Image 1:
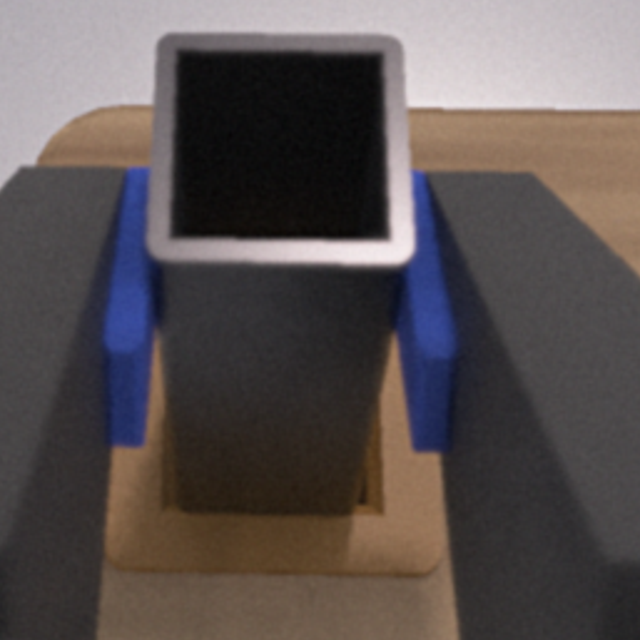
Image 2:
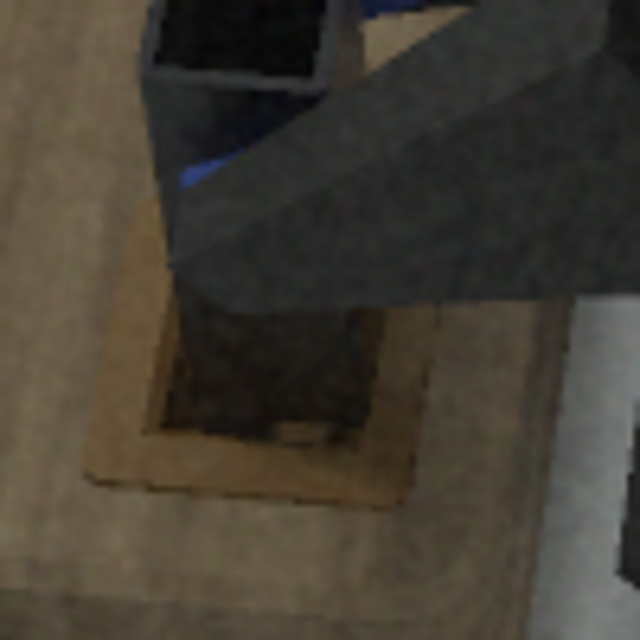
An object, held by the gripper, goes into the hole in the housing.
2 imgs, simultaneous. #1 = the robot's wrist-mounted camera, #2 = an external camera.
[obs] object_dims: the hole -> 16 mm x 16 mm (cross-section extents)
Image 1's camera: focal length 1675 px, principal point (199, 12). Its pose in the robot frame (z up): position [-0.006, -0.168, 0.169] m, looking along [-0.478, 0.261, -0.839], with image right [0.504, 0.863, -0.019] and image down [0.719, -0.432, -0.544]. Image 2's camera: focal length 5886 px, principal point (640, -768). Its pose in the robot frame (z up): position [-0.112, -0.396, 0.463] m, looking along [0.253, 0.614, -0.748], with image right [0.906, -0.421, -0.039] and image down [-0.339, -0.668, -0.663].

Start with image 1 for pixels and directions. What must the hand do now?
Move the object 2.4 mm away from the viewer. Then slide it straight in.
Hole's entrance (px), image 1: (272, 405)
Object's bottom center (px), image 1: (266, 425)
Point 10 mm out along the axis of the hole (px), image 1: (274, 362)
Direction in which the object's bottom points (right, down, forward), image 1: [0.02, 0.54, 0.84]
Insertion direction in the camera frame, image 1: [0.02, 0.54, 0.84]
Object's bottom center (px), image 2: (292, 343)
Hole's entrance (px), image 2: (267, 347)
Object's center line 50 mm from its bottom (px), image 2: (245, 7)
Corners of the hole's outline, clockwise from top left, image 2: (190, 258), (374, 273), (346, 438), (158, 422)
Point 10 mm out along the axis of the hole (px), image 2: (257, 284)
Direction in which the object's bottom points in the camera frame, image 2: [0.03, 0.66, 0.75]
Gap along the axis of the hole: 2.0 mm
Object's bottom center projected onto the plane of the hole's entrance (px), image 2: (294, 355)
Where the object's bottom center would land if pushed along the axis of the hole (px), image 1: (265, 432)
